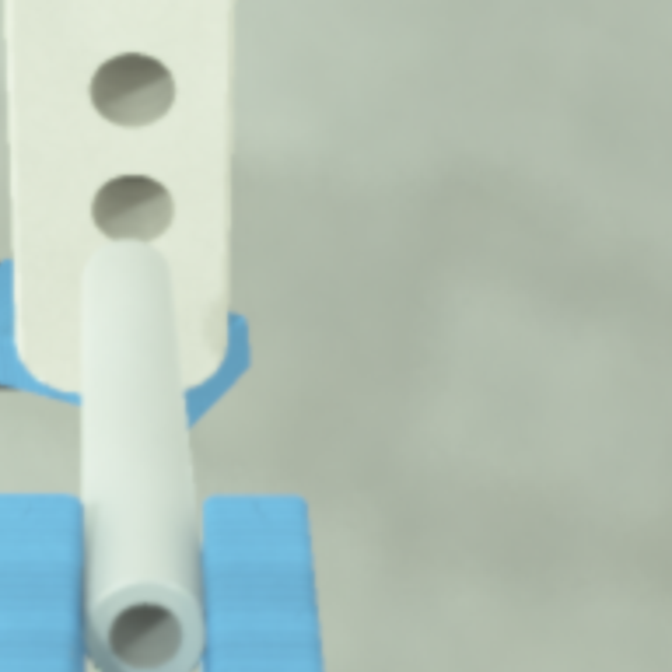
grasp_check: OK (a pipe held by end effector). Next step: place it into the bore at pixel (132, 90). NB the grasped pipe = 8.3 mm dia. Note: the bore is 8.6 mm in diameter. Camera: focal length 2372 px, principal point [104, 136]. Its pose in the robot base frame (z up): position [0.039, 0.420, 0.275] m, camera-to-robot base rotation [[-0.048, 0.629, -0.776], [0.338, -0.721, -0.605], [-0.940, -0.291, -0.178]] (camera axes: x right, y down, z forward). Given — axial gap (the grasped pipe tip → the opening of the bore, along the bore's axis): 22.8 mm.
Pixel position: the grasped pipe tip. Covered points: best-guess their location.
[127, 281]

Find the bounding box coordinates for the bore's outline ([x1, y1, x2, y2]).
[89, 53, 175, 127]

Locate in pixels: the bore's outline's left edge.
[89, 90]

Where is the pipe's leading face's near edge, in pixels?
[127, 239]

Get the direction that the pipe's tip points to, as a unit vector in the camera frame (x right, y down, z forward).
[-0.01, -0.30, 0.96]

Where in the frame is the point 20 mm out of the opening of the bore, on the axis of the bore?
[131, 198]

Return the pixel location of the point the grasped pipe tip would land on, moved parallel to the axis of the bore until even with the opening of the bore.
[128, 153]

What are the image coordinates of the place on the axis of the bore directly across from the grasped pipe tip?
[131, 215]

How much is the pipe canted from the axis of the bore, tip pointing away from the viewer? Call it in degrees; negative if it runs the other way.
14

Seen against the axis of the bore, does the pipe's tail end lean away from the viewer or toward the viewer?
toward

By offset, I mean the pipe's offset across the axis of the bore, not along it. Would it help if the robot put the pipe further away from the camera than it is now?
No

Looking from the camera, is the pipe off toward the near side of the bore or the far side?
Far side

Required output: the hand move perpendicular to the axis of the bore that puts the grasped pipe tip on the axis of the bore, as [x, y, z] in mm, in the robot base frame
[-1.0, 6.9, 2.2]

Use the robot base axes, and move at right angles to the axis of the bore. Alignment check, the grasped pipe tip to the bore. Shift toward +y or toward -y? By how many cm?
+y, 0.69 cm

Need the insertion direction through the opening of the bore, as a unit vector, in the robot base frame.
[-0.99, -0.14, -0.02]

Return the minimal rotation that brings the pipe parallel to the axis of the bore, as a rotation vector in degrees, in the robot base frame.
[0, 3, -13]

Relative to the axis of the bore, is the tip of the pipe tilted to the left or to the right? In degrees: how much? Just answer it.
left, 1 degree
